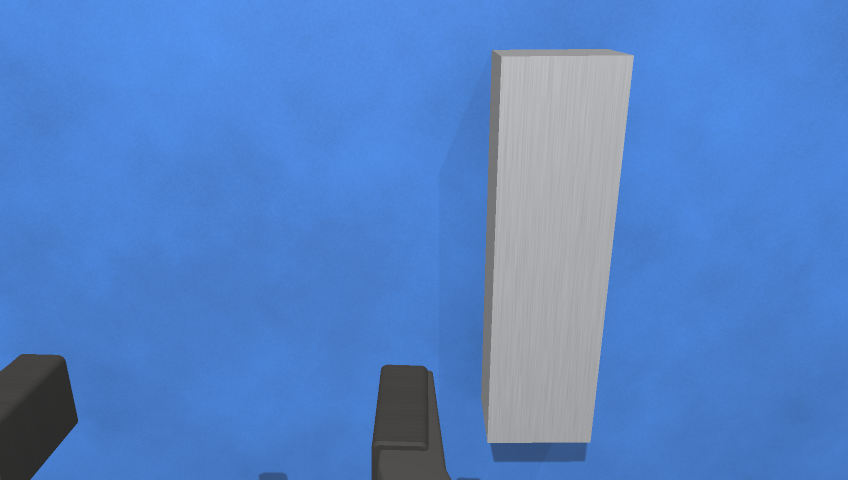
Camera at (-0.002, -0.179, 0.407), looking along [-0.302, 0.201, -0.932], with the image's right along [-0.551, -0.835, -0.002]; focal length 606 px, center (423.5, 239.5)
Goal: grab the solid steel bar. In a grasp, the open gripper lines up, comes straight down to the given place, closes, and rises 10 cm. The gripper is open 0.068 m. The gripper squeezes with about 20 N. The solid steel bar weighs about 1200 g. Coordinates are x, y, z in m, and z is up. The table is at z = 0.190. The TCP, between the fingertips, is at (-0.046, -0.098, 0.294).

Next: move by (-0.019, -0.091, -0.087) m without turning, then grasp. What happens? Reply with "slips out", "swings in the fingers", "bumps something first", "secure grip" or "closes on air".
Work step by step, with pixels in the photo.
Open fingertips: (450, 148) and (652, 155)
Their height above the table: 0.017 m
Way in: clear.
The fingers overlap it by 0.012 m from their tips.
Width at the pads: 0.039 m
Once gripped, the pads press on it head-on.
Weight: about 1200 g
Center of mass: (543, 257), 0.040 m horizontally from the middle of where it's gripped
That's more twist than the pads can resist.
Answer: swings in the fingers

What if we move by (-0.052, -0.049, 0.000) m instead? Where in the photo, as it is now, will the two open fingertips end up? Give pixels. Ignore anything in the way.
(387, 450) and (680, 458)

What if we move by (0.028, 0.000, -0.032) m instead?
(62, 237) and (326, 245)
